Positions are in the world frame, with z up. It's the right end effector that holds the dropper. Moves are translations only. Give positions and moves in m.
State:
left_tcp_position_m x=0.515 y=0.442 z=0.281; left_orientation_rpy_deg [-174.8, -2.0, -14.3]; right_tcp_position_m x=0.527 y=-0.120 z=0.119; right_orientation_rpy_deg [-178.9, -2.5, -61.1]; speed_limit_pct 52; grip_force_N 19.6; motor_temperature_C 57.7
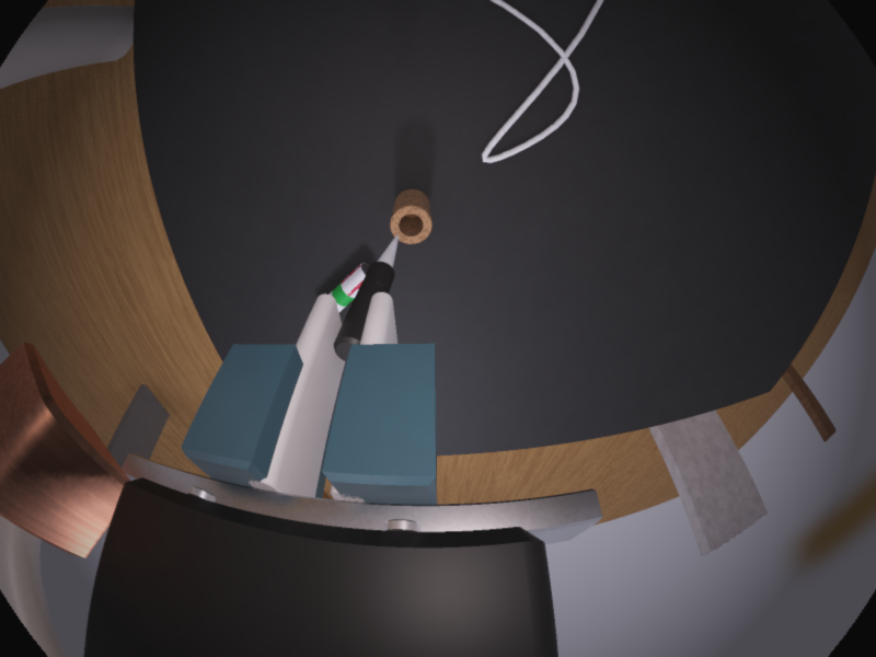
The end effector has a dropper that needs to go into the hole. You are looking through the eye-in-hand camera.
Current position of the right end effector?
x=0.527 y=-0.120 z=0.119
